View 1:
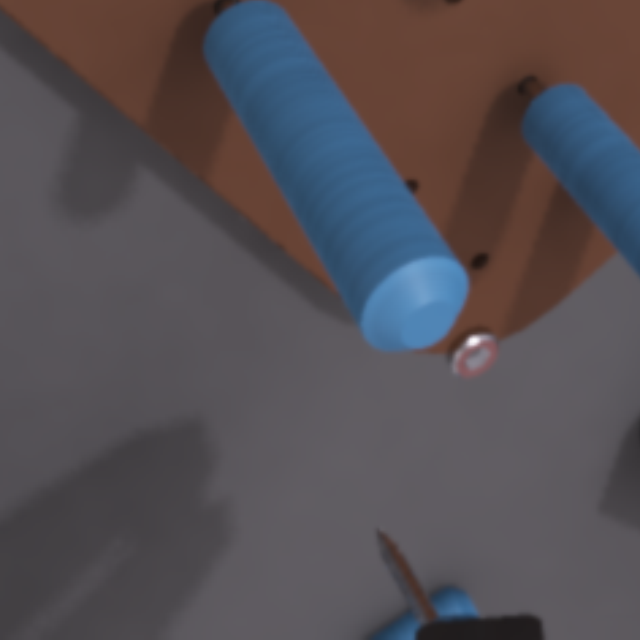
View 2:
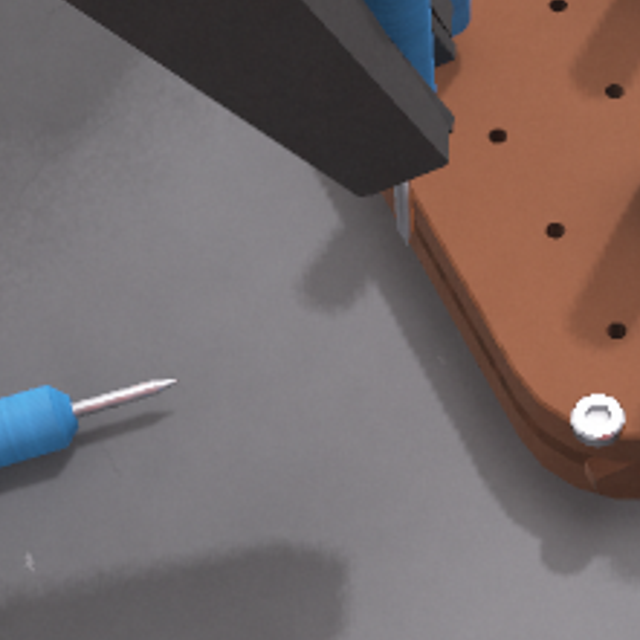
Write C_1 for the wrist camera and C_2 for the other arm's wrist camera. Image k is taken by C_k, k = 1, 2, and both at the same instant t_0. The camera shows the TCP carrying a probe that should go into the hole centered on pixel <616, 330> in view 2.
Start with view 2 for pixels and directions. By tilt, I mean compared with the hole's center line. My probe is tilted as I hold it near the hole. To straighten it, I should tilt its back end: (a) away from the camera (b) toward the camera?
b
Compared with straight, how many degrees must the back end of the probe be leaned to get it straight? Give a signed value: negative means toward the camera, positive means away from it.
-5°
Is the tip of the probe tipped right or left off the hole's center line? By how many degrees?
left, 2°
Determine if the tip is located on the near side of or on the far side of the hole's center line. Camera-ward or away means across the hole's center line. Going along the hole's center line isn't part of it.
near side
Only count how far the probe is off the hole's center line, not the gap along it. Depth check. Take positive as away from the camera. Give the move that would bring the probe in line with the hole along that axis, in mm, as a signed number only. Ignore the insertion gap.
+2
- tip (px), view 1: x=377, y=529
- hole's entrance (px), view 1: x=479, y=261
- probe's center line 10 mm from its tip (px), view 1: x=424, y=611
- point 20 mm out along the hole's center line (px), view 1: x=571, y=390
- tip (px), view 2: x=407, y=244
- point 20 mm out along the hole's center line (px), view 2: x=617, y=227
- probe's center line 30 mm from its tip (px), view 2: x=390, y=31
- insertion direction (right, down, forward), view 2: [-0.03, 0.53, 0.85]
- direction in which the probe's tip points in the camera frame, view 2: [-0.05, 0.61, 0.79]
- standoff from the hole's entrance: 22 mm
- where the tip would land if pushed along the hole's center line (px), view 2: x=423, y=356
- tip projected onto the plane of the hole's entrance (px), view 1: x=295, y=367
